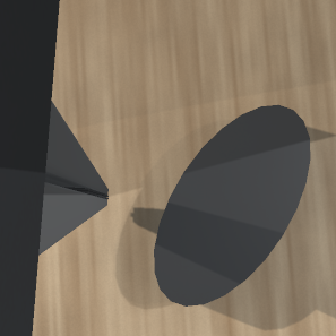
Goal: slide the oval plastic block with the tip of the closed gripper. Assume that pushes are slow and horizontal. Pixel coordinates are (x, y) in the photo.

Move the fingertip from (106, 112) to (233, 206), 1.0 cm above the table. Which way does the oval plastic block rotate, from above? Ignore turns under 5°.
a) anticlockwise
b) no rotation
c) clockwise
b

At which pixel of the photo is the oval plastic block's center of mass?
(230, 204)
